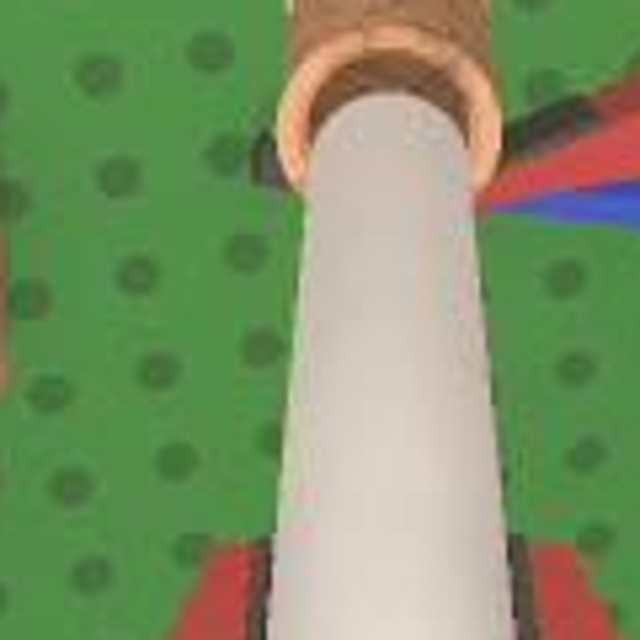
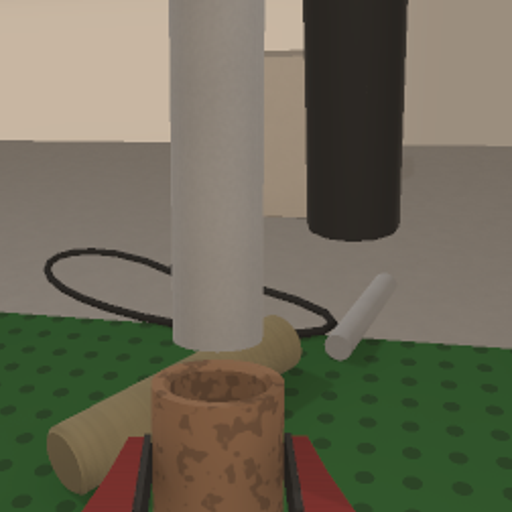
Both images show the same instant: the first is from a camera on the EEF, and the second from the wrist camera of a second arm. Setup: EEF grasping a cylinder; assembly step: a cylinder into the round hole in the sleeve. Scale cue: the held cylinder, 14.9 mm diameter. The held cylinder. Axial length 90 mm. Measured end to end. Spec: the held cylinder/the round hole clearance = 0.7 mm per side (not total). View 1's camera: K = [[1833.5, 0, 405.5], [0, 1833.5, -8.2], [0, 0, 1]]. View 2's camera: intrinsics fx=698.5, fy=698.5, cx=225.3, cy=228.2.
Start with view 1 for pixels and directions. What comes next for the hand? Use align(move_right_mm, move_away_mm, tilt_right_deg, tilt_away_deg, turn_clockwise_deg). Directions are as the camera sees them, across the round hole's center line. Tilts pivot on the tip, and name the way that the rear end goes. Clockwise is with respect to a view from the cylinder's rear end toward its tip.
align(0.0, 0.0, 0, 0, 0)

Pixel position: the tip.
(388, 165)

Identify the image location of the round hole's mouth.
(388, 133)

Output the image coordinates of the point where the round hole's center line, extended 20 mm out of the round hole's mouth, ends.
(389, 224)

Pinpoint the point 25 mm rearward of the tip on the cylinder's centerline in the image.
(389, 293)

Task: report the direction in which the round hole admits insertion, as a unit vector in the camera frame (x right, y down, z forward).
[-0.01, -0.33, 0.94]

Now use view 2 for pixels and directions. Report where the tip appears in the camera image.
(217, 337)

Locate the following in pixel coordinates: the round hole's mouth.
(217, 381)

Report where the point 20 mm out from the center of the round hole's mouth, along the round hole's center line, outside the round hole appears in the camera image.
(217, 264)

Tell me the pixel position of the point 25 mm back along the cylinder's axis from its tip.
(217, 187)

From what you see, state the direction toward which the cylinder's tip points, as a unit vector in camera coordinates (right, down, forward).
[0.00, 0.99, 0.14]

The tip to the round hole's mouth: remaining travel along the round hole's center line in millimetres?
7.5 mm

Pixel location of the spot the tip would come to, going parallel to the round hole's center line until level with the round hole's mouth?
(217, 381)

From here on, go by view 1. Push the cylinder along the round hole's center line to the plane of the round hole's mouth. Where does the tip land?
(388, 133)

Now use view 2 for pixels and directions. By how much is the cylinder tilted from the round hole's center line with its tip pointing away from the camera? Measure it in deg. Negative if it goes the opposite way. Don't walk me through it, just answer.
0
